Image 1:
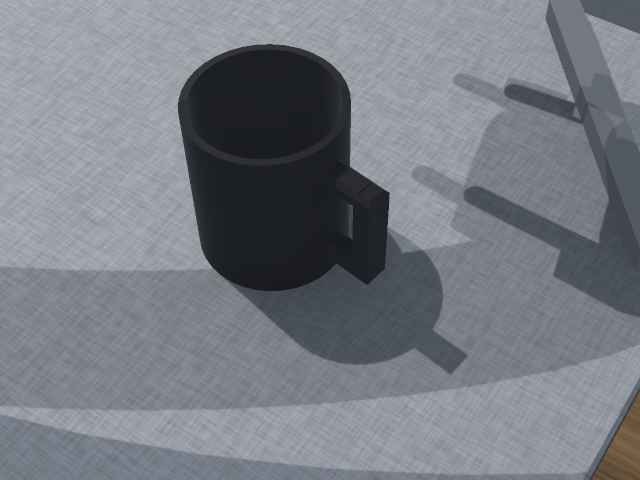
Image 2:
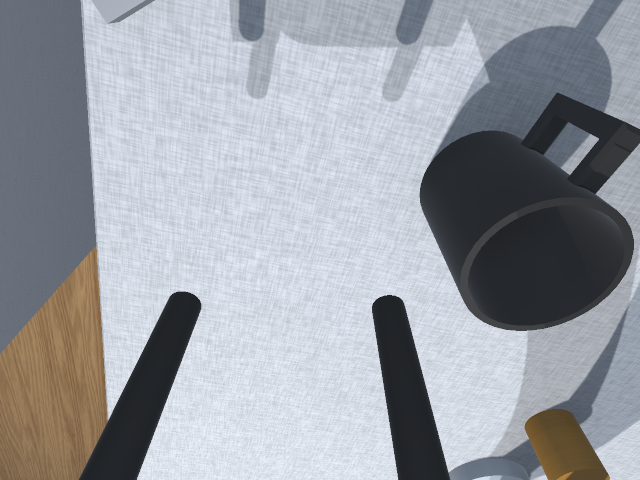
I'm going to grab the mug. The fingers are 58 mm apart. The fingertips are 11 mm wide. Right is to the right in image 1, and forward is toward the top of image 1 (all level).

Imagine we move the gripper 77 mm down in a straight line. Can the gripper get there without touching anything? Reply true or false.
true
